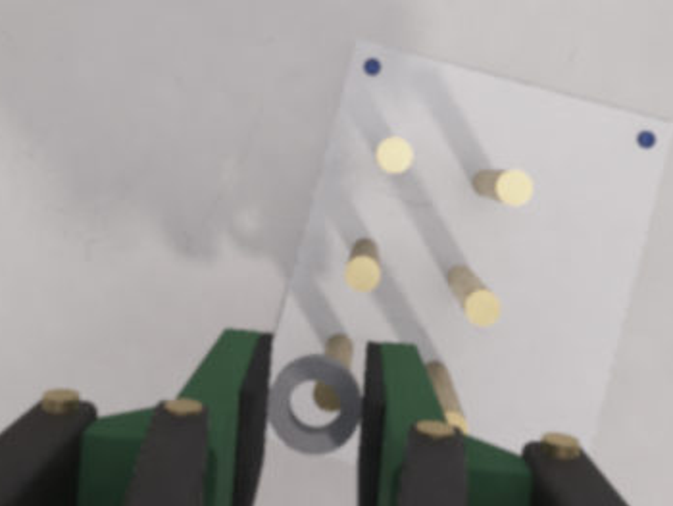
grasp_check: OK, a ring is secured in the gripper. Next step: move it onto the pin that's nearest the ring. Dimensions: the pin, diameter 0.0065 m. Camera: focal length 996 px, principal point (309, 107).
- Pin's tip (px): (330, 394)
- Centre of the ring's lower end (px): (316, 400)
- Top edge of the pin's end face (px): (330, 376)
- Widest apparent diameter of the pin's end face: 36 px
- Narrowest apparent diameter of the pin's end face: 35 px
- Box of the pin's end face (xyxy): [312, 376, 347, 412]
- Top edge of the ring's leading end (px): (316, 353)
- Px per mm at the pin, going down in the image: 5.6

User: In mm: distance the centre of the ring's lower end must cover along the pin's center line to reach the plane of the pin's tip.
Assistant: Hard to tell from nearly end-on: about 1 to 21 mm. A look from the side would settle it.
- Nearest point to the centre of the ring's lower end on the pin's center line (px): (328, 404)

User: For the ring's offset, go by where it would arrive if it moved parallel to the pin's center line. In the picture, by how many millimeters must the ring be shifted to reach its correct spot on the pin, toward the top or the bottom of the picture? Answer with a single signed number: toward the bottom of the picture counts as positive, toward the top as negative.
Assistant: +0.8 mm

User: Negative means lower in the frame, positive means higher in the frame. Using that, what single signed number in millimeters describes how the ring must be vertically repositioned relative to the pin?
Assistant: -0.8 mm

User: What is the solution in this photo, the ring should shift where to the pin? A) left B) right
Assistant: B
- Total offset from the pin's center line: 2.2 mm
